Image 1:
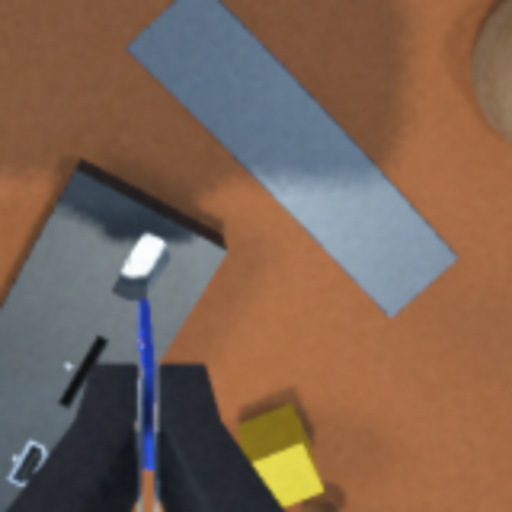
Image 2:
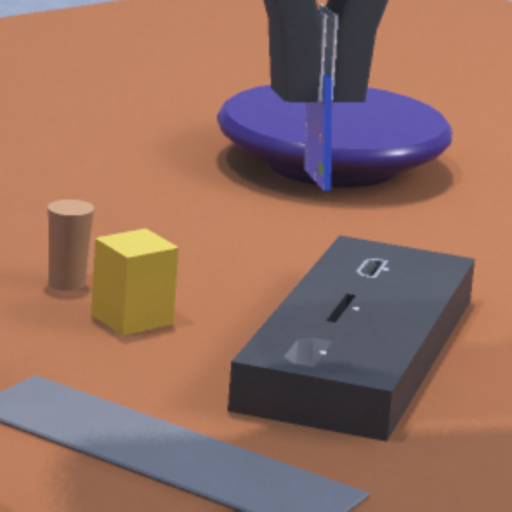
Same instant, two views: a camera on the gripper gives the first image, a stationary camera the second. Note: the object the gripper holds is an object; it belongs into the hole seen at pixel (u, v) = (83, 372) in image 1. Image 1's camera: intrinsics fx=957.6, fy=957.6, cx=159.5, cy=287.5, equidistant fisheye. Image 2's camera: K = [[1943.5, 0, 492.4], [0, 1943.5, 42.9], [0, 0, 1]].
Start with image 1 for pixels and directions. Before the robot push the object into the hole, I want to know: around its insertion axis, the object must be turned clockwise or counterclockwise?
Clockwise

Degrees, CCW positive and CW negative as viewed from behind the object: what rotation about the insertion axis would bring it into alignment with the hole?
-29°

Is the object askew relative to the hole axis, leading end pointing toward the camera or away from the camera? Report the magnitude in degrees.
5 degrees toward

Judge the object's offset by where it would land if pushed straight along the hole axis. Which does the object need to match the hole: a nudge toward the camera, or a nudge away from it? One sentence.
It needs a nudge away from the camera.

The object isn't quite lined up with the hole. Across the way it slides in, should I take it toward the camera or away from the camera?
away
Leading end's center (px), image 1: (144, 345)
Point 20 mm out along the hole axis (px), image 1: (77, 403)
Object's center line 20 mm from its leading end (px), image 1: (147, 390)
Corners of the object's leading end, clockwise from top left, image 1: (139, 298), (148, 298), (149, 390), (140, 390)
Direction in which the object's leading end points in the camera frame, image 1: [-0.05, -0.42, 0.90]
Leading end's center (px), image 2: (317, 180)
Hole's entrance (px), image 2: (341, 306)
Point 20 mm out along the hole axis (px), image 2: (346, 246)
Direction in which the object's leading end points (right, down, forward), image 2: [-0.03, 0.98, 0.18]
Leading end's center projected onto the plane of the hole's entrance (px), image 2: (302, 351)
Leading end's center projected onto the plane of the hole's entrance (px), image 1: (148, 270)
